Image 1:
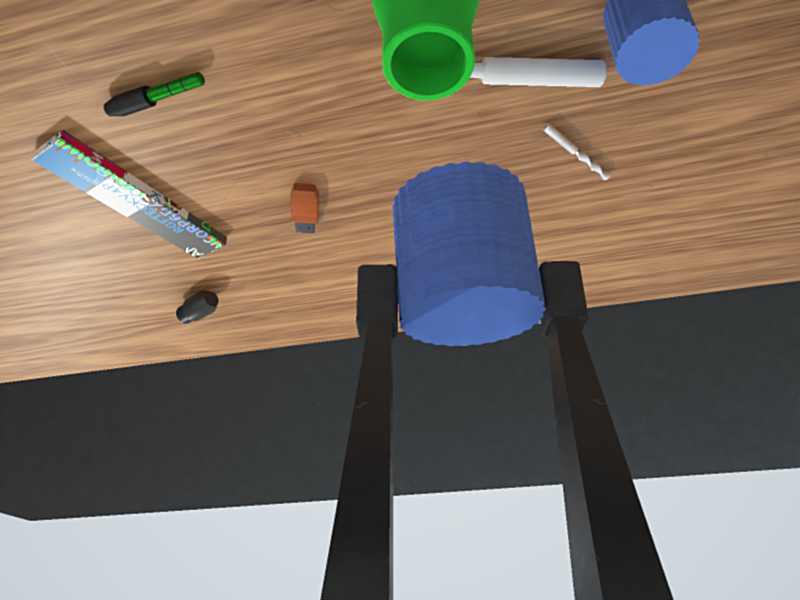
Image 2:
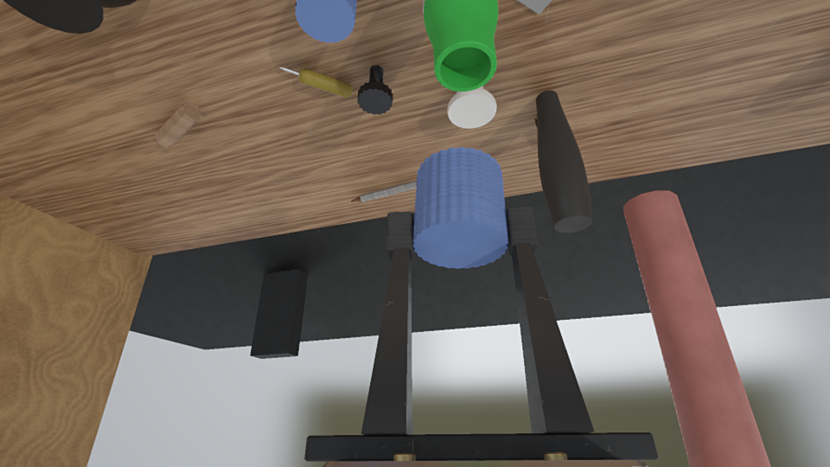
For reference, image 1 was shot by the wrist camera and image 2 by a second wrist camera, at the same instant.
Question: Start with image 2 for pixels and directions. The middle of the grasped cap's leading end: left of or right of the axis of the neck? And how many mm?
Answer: left, 6 mm

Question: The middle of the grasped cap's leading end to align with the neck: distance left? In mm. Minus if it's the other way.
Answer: -6

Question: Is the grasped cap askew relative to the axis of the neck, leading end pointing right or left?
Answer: right

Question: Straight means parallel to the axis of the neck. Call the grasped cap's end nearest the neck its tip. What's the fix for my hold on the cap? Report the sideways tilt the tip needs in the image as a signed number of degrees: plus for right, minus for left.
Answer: -2°

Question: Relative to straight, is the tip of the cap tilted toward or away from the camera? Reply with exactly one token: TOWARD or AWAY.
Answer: AWAY

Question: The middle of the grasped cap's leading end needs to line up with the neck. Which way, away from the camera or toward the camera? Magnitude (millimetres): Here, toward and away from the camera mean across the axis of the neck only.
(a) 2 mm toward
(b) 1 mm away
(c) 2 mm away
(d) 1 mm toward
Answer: a
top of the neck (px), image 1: (428, 65)
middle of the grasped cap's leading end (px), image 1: (458, 203)
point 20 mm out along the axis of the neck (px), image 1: (430, 113)
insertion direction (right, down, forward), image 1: [0.00, -0.86, 0.52]
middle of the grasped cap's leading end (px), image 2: (459, 177)
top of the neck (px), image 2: (465, 68)
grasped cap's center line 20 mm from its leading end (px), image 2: (459, 220)
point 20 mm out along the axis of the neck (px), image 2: (468, 103)
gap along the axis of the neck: 54 mm
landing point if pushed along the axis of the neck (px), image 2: (452, 75)
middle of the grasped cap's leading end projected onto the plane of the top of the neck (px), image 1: (448, 56)
